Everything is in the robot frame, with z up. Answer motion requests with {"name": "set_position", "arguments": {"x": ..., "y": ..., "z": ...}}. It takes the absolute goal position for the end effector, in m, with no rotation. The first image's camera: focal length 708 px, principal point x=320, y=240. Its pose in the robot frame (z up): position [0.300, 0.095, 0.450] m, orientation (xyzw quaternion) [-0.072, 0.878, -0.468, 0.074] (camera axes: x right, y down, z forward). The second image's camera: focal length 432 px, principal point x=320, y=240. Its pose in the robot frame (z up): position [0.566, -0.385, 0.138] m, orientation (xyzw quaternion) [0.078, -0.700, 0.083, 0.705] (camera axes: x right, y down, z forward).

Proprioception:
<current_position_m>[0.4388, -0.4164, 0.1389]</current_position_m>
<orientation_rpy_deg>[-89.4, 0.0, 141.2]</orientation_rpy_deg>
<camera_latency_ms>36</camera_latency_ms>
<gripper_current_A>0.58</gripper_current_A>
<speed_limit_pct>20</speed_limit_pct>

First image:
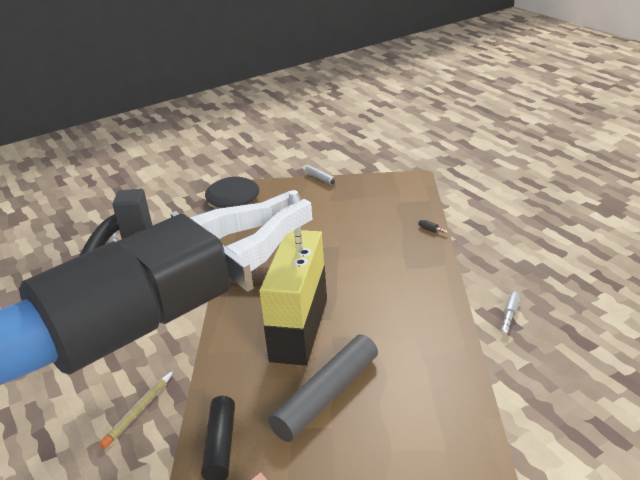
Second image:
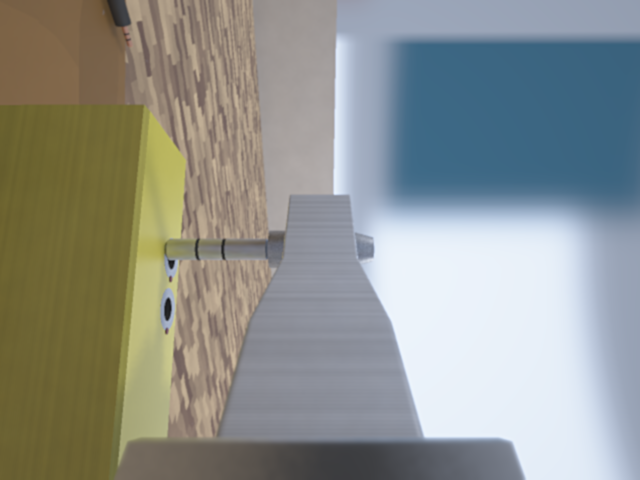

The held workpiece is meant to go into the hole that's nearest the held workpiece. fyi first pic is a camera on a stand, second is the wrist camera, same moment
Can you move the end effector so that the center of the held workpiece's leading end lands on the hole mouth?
{"name": "set_position", "arguments": {"x": 0.4339, "y": -0.4147, "z": 0.1387}}

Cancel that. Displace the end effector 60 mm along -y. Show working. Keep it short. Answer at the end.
Now at [0.4388, -0.4164, 0.1389]
Move by [0.0000, -0.0600, 0.0000]
x: 0.4388 + 0.0000 = 0.4388
y: -0.4164 - 0.0600 = -0.4764
z: 0.1389 + 0.0000 = 0.1389
Answer: {"name": "set_position", "arguments": {"x": 0.4388, "y": -0.4764, "z": 0.1389}}
